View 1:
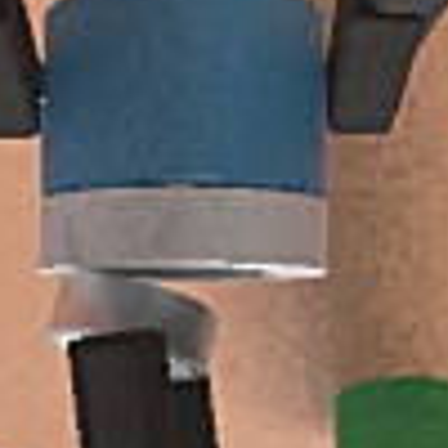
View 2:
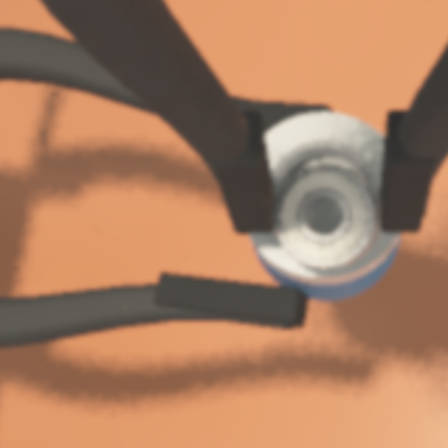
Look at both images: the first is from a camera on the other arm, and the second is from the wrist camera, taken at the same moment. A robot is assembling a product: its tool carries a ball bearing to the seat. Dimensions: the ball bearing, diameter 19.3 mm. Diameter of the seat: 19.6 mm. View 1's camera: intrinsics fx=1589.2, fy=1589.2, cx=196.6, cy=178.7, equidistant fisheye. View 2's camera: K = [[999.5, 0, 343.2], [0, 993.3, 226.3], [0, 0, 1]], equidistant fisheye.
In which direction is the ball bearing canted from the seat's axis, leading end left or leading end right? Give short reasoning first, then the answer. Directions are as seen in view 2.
Leading end at [332, 217]
10 mm back along its center line: [319, 215]
If it were straight, that would be at [331, 204]
The difference has a component of 12.2 px left
At about 5.58 px/mm, that's 12.2 / 5.58 = 2.2 mm
Its back end leans asin(2.2 / 10) = 13° that way, so its leading end points right
Answer: Right

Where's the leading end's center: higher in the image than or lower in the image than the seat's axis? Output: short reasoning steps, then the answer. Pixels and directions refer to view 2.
Leading end at [332, 217], seat at [323, 193]
Gap along the axis ≈ 3.0 mm
Pushed straight in, it lands at [332, 220]
Its miss has a component of 27.3 px down in the image
Scale that way ≈ 5.01 px/mm
Offset = 27.3 / 5.01 = 5.4 mm
Answer: Lower

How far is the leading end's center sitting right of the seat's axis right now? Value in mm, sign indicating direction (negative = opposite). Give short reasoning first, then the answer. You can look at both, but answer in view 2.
Leading end at [332, 217], seat at [323, 193]
Gap along the axis ≈ 3.0 mm
Pushed straight in, it lands at [332, 220]
Its miss has a component of 9.2 px right
Scale that way ≈ 5.19 px/mm
Offset = 9.2 / 5.19 = 1.8 mm
Answer: 1.8

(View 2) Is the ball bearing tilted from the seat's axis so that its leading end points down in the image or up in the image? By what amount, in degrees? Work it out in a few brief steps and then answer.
Leading end at [332, 217]
10 mm back along its center line: [319, 215]
If it were straight, that would be at [331, 204]
The difference has a component of 10.7 px down in the image
At about 5.39 px/mm, that's 10.7 / 5.39 = 2.0 mm
Its back end leans asin(2.0 / 10) = 12° that way, so its leading end points up in the image
Answer: 12° up
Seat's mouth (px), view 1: [183, 273]
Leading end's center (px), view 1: [139, 300]
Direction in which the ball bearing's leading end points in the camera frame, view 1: [0.23, -0.92, 0.30]
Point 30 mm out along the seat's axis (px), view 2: [319, 147]
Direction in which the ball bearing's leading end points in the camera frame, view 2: [0.22, 0.02, 0.98]
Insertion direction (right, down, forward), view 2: [0.00, 0.22, 0.98]
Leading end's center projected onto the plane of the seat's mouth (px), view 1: [140, 274]
